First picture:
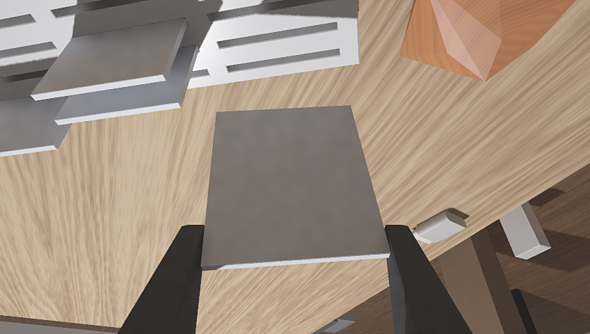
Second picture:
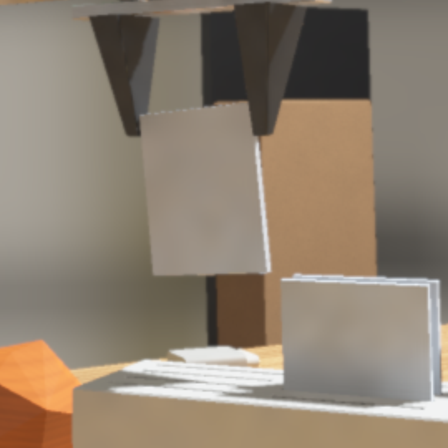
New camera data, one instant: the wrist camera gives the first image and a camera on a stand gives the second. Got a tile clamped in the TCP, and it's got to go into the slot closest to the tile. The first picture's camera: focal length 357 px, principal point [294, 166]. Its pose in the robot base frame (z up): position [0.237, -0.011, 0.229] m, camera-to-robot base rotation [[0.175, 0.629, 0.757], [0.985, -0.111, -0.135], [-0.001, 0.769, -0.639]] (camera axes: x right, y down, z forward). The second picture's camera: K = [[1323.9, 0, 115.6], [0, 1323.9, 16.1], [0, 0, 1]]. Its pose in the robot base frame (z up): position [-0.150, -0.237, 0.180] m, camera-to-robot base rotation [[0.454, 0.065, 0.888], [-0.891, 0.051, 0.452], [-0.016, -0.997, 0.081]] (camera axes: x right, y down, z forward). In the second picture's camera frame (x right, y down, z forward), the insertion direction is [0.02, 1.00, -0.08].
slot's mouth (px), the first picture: [282, 60]
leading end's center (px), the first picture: [284, 110]
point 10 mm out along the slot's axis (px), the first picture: [282, 73]
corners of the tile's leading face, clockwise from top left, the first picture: [216, 111], [350, 104], [349, 110], [217, 116]
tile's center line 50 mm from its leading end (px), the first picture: [293, 218]
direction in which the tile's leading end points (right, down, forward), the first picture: [-0.08, -0.76, 0.65]
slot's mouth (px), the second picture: [217, 369]
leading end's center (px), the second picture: [210, 274]
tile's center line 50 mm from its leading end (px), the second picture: [198, 145]
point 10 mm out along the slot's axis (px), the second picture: [217, 342]
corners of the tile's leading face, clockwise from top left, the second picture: [153, 275], [157, 275], [271, 272], [267, 272]
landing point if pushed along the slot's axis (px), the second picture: [212, 369]
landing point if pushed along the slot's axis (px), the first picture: [285, 58]
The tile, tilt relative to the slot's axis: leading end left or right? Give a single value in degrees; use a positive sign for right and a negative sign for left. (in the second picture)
+4.1
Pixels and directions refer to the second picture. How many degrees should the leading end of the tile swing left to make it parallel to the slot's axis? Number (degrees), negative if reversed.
+4.1
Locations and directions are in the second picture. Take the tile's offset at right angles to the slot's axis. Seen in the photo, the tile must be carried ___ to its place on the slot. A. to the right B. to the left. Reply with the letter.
A
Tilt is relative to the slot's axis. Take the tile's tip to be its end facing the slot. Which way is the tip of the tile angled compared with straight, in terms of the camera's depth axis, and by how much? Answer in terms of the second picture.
Toward the camera, 1.8°
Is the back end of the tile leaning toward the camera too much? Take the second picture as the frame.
No
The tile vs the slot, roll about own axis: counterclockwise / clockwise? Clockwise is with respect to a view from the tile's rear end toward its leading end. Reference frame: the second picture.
clockwise
